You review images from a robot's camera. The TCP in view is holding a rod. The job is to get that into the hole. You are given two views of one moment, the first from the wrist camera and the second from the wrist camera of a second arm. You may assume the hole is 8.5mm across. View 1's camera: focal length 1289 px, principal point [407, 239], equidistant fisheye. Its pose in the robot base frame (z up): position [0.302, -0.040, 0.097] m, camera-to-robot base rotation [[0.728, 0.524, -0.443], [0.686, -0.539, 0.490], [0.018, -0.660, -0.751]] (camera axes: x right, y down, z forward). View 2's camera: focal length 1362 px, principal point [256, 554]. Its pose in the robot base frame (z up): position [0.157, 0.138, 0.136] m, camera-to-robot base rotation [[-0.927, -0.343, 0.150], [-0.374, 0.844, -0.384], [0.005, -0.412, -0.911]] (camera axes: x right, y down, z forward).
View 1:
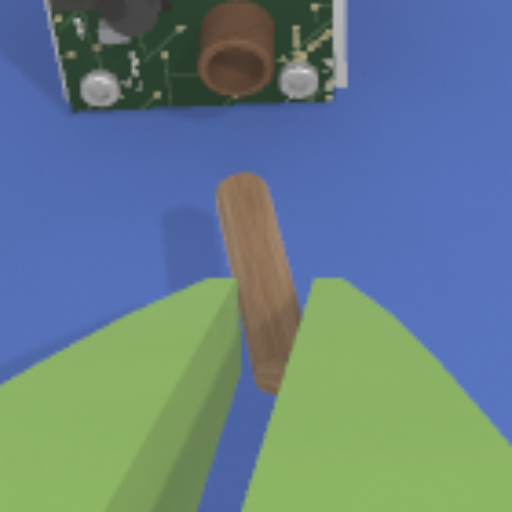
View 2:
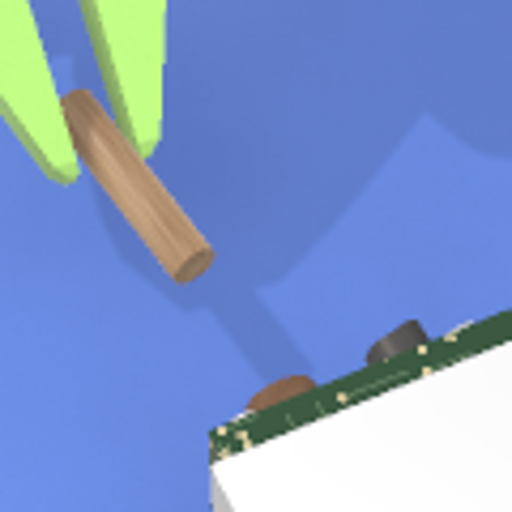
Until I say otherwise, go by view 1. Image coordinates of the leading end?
[241, 194]
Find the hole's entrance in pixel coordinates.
[235, 70]
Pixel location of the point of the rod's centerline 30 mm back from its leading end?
[281, 359]
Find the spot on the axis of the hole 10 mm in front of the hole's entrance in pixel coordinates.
[233, 117]
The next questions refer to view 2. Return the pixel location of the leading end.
[194, 266]
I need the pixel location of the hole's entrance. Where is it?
[278, 399]
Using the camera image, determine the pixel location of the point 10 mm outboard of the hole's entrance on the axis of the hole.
[247, 343]
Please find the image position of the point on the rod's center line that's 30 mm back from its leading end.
[80, 118]
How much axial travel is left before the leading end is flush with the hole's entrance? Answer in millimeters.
24.9 mm
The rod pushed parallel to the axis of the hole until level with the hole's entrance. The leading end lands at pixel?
[269, 403]
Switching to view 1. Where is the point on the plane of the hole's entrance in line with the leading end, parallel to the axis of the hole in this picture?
[245, 69]
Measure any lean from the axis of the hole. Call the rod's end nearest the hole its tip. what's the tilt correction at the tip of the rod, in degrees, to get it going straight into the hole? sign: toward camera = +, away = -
+7°
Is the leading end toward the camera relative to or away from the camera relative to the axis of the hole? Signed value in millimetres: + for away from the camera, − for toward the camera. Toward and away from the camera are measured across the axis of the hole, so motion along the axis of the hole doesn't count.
-0.3
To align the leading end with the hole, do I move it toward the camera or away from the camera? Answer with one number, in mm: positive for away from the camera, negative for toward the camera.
0.3
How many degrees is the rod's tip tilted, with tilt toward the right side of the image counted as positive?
-10°
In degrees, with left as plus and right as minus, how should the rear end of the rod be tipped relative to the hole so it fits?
+10°
